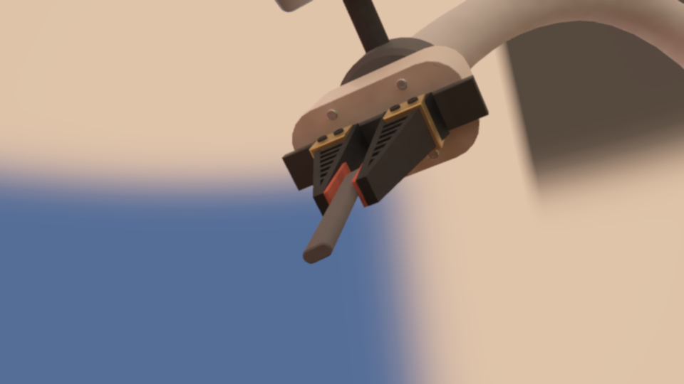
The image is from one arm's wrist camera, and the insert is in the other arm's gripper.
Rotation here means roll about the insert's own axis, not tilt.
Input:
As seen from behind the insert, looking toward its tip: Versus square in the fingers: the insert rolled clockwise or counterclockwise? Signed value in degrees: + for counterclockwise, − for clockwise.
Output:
-5
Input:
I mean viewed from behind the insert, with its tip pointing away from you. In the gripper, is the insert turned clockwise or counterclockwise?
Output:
Clockwise
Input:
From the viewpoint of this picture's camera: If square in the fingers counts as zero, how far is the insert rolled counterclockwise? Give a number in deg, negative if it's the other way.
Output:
5
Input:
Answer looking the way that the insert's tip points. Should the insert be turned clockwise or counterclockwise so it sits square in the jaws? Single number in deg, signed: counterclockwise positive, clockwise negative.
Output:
5
